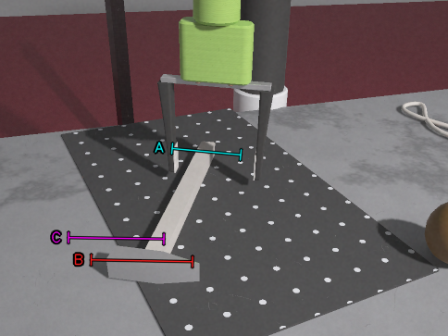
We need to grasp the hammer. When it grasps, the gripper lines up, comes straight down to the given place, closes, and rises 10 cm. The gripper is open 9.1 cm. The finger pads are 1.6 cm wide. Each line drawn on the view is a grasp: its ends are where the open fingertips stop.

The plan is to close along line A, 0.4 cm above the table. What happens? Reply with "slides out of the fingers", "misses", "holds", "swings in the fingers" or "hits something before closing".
swings in the fingers
